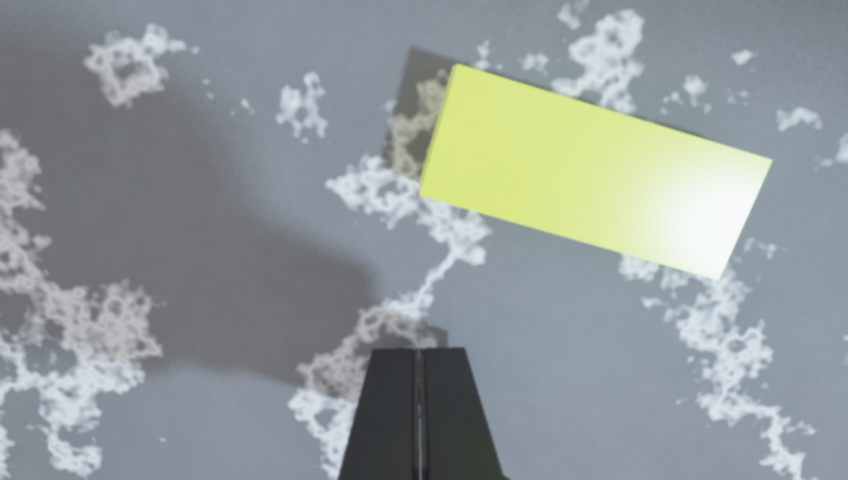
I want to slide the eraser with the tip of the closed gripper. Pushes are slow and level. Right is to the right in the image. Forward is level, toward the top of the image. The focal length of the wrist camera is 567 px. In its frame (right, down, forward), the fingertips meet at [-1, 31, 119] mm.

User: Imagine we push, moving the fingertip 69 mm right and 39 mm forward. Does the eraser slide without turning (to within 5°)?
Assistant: No
